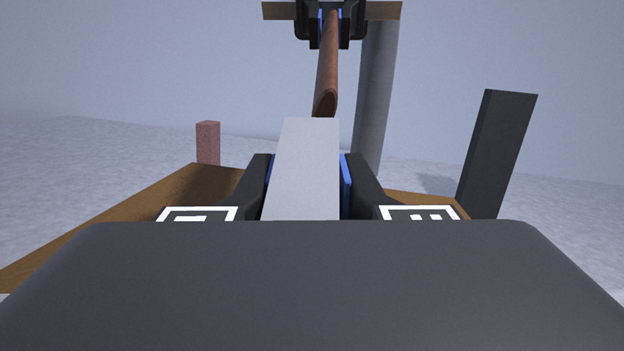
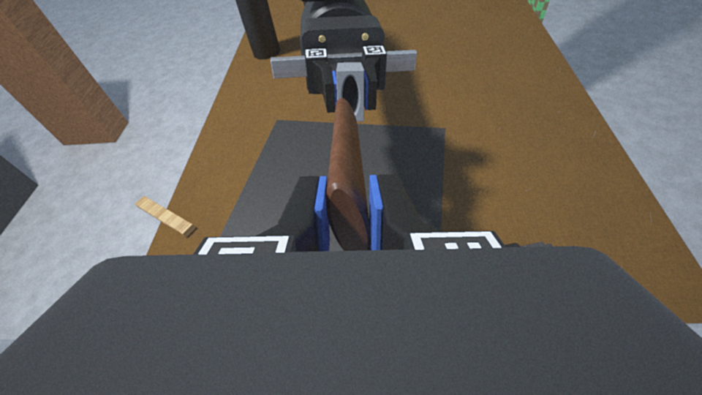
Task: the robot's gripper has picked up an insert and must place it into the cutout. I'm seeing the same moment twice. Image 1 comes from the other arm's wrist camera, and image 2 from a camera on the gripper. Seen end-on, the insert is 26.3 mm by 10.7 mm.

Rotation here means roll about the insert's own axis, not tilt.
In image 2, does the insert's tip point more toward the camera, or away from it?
away
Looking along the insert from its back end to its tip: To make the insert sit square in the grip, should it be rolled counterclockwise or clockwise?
clockwise
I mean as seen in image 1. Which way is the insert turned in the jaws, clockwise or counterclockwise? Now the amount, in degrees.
clockwise, 16°
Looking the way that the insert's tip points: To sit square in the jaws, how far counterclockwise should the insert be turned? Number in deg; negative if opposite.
-16
